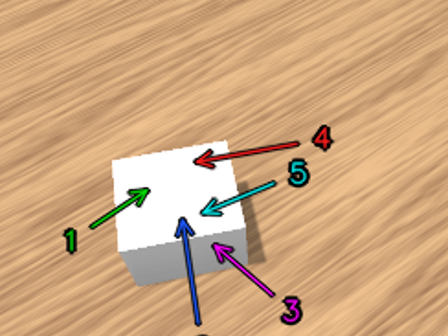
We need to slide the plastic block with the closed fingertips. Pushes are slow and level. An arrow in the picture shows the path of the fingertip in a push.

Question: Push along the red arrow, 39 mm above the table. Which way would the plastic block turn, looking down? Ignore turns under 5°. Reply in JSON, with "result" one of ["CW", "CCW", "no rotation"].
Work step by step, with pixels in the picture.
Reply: The push goes from [297, 143] to [197, 161].
In the picture, it goes mostly left.
The center of mass is at [181, 213]. Projected to the push's height, it's at [177, 197].
The push's line passes above the center of mass.
Pushing left, above the center of mass, turns it counterclockwise.
Answer: {"result": "CCW"}
